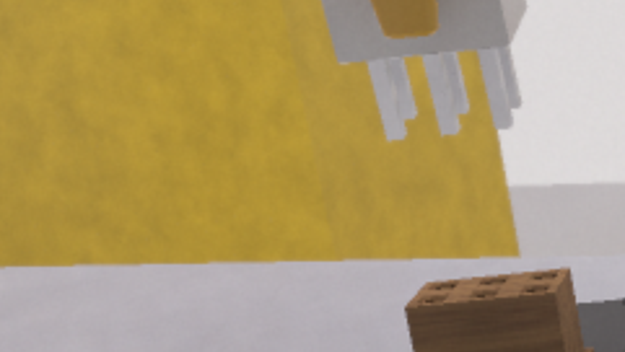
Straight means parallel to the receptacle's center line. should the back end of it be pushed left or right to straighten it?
right
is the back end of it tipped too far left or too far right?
left
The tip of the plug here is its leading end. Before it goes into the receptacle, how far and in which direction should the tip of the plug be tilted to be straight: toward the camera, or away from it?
11° toward the camera
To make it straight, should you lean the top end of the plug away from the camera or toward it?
away
